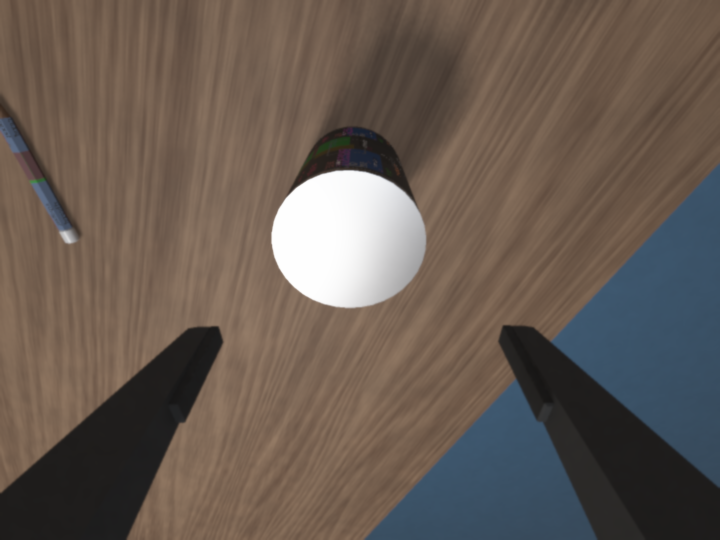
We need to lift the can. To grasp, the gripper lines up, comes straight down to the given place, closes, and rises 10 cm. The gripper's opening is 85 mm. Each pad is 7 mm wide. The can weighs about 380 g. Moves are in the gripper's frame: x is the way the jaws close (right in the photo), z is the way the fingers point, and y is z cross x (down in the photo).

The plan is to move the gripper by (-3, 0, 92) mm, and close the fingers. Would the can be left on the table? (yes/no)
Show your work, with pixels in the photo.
Open fingertips: (274, 215) and (433, 214)
Their height above the table: 86 mm
Way in: clear.
The fingers overlap it by 24 mm from their tips.
Width at the pads: 73 mm
Once gripped, the pads press on it about 5° from head-on.
Weight: about 380 g
Center of mass: (351, 205), 7 mm horizontally from the middle of where it's gripped
The pads can hold that.
Answer: no
